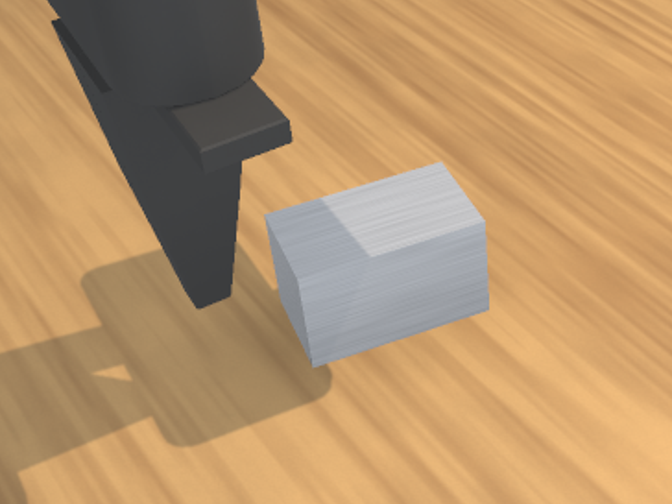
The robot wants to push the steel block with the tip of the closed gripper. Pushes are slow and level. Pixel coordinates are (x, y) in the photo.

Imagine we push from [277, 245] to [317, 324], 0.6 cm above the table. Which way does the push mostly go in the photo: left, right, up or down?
down

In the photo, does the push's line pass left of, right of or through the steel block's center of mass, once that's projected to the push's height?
Left of it

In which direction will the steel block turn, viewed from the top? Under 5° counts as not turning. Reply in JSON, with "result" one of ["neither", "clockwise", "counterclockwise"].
{"result": "counterclockwise"}
